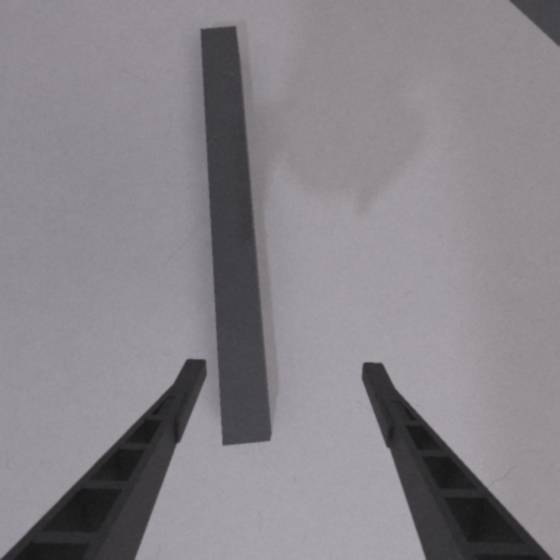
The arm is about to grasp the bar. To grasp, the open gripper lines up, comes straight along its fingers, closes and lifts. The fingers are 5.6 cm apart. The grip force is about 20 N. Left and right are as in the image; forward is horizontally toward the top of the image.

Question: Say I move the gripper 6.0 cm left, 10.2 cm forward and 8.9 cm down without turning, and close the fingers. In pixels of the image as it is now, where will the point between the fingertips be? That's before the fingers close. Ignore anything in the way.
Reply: (191, 213)

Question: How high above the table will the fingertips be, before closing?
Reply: 1.2 cm

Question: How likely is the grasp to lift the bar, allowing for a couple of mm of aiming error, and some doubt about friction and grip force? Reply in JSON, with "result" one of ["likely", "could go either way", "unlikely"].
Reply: {"result": "unlikely"}

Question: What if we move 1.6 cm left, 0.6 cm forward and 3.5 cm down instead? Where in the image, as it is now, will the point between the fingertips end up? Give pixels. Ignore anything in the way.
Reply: (248, 357)

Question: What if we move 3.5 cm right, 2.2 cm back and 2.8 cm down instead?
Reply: (367, 426)

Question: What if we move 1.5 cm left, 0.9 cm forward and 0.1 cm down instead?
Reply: (242, 345)
